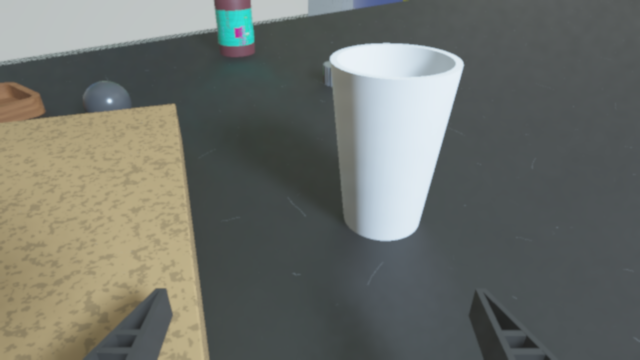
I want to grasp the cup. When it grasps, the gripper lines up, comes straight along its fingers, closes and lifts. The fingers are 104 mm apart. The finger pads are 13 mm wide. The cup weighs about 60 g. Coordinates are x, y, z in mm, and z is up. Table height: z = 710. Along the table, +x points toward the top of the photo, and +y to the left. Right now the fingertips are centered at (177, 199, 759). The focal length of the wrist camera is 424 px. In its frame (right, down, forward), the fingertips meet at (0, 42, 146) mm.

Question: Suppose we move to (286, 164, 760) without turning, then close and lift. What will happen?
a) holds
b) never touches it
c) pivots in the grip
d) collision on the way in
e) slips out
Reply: a
